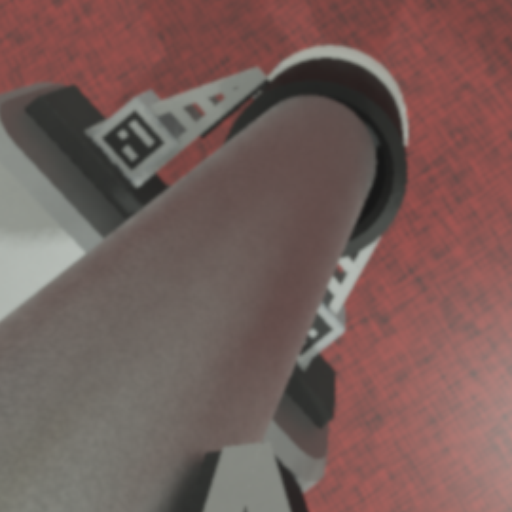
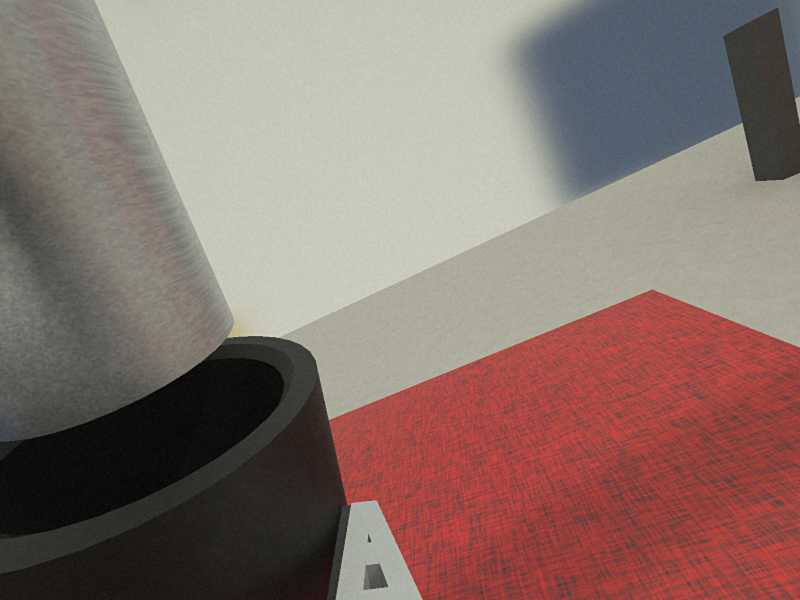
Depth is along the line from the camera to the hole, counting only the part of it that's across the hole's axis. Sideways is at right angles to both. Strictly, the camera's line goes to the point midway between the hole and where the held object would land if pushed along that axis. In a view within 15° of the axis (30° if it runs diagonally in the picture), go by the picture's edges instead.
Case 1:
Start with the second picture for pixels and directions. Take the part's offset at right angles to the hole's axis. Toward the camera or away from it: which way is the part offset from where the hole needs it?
Away
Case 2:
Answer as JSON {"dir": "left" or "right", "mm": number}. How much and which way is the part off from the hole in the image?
{"dir": "left", "mm": 1}
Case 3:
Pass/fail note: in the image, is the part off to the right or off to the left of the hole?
Off to the left
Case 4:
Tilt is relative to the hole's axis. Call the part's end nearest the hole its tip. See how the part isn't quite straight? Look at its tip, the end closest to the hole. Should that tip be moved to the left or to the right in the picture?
Left
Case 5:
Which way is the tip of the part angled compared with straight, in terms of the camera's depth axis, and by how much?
Away from the camera, 2°
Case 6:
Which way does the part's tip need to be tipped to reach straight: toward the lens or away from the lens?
Toward the lens, by 2°.
